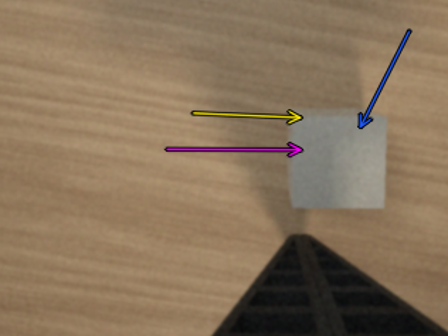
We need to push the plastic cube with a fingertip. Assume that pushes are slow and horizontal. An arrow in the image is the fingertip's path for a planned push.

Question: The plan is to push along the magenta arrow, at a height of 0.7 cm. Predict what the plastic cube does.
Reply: It slides along with almost no turn.
